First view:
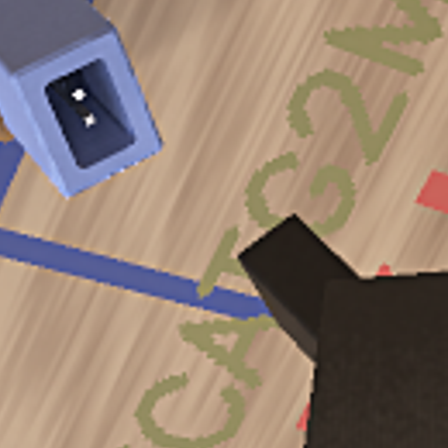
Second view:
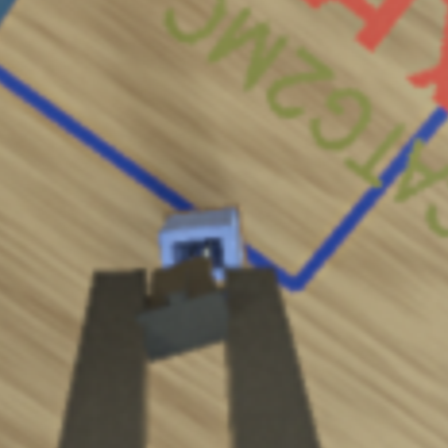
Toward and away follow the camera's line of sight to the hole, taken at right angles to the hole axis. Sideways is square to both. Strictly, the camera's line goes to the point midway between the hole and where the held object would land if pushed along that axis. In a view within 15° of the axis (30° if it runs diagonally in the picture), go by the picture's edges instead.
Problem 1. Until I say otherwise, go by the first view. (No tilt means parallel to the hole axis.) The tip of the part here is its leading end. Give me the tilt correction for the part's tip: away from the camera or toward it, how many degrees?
Away from the camera, 7°
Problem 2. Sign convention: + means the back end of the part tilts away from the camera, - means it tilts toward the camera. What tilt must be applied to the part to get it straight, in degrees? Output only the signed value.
-7
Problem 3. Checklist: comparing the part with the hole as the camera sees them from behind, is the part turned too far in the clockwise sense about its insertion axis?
No
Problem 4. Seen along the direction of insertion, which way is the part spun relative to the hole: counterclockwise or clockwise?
It's spun counterclockwise.
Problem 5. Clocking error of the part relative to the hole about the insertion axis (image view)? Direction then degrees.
CCW 9 deg
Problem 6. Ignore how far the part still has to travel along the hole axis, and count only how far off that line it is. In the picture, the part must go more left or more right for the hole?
More left
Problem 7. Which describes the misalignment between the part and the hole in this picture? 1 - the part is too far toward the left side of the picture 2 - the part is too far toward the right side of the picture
2
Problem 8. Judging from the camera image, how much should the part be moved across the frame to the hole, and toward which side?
2.5 mm toward the left
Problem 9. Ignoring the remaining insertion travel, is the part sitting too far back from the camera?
Yes.
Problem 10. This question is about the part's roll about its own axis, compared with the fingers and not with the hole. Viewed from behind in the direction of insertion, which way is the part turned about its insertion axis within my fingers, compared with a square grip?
Anticlockwise
